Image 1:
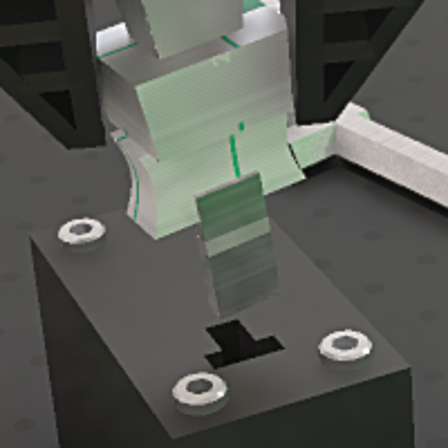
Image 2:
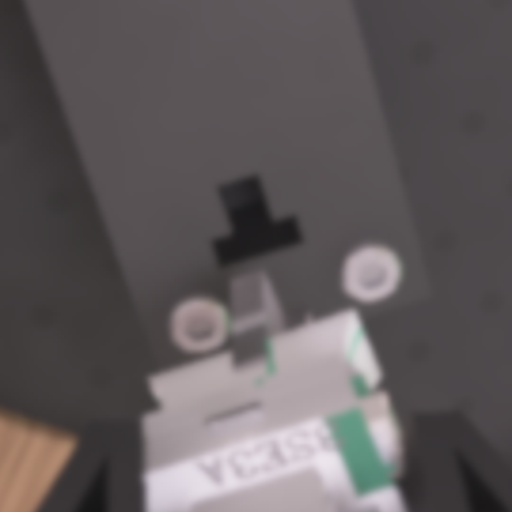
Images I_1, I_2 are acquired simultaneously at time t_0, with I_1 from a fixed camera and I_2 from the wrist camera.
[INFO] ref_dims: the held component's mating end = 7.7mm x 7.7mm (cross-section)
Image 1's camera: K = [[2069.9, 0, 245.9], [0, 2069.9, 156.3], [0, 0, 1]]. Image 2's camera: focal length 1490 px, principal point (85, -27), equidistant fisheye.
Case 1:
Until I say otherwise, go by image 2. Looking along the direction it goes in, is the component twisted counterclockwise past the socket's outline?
Yes.

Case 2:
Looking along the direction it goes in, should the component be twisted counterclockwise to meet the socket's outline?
No.

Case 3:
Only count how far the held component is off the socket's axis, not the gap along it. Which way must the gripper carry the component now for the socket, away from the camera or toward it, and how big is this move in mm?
Toward the camera, 5 mm.

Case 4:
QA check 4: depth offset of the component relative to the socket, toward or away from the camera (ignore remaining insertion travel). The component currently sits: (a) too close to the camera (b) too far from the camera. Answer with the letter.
b

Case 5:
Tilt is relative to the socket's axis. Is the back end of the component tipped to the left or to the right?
left
